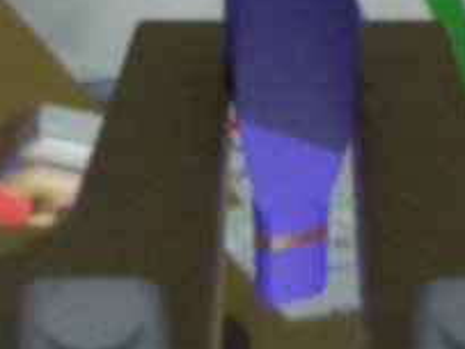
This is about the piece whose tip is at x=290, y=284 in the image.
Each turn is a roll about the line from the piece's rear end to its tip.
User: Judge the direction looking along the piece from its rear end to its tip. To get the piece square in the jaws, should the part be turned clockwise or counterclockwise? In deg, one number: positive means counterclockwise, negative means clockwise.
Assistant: -12
